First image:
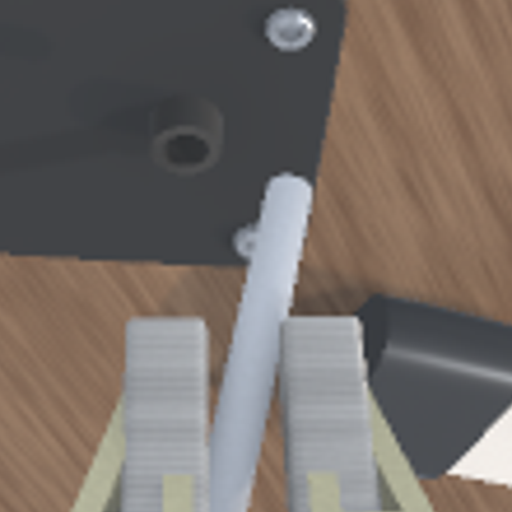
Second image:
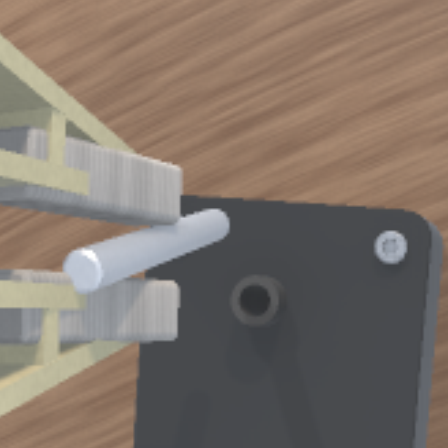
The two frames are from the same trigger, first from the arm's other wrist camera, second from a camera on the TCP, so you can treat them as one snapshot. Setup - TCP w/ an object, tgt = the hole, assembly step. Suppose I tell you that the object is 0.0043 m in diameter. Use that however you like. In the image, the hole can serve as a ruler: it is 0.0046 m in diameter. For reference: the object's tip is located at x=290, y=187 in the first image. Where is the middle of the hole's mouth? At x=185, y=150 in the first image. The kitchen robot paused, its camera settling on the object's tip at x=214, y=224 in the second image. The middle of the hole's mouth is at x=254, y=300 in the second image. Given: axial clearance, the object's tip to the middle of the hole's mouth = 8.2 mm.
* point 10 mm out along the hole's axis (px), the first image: x=186, y=224
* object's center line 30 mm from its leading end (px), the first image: x=234, y=444
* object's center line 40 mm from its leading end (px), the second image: x=87, y=269
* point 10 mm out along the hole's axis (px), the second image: x=231, y=298
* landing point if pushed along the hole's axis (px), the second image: x=234, y=230
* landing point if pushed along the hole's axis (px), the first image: x=286, y=127
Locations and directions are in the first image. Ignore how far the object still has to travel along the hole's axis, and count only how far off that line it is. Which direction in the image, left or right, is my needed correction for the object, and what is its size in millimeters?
Left, 10 mm
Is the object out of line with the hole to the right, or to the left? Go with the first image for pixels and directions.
right
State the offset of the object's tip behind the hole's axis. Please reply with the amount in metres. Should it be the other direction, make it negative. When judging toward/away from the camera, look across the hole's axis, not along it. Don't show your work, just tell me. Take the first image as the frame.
-0.003
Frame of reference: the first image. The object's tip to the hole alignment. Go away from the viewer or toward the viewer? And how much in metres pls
away, 0.003 m
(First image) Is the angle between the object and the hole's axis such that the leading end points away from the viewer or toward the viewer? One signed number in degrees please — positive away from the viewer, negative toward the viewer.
-1
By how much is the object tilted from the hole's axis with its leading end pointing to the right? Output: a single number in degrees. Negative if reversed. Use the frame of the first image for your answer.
11
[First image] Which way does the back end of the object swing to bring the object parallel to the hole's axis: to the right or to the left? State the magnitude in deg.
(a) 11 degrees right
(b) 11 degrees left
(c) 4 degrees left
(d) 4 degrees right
a
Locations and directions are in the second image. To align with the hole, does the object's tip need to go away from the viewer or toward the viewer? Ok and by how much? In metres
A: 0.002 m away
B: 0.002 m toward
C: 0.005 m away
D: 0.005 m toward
D
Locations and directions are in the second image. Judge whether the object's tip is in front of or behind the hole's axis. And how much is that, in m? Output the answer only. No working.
behind, 0.005 m
